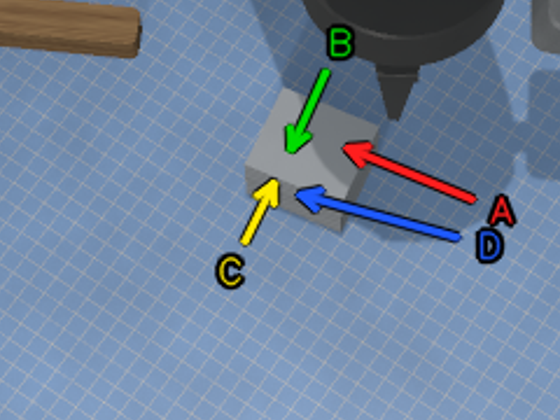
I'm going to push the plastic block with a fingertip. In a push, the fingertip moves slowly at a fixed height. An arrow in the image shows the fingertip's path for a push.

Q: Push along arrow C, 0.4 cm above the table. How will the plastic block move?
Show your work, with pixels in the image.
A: The push goes from (245, 241) to (273, 183).
In the image, it goes mostly up.
The center of mass is at (312, 160). Projected to the push's height, it's at (312, 171).
The push's line passes left of the center of mass.
Pushing up, left of the center of mass, turns it clockwise.
Answer: It slides, and turns clockwise by about 20° (seen from above).
